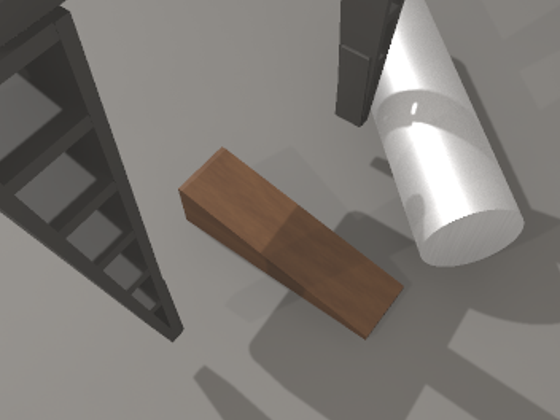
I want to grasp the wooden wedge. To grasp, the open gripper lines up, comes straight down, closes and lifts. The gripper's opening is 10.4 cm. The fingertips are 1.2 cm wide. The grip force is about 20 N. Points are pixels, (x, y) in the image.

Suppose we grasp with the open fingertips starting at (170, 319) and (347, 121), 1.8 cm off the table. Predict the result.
The fingers miss it, and close on air.
